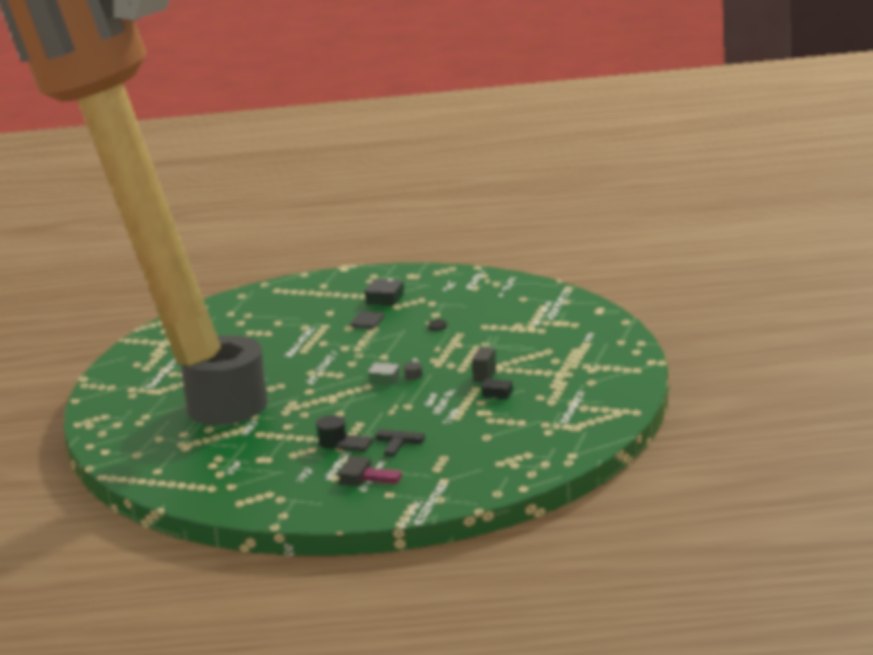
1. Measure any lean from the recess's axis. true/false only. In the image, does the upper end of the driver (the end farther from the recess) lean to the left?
true
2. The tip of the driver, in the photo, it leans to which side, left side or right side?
right
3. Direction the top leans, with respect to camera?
Away from the camera.
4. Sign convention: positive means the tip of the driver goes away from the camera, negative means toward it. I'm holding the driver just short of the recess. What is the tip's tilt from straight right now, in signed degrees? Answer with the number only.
-7
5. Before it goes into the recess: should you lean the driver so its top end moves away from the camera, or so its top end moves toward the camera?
toward
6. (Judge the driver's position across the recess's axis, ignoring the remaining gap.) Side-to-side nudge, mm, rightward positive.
4.5 mm
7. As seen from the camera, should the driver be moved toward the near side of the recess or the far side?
far
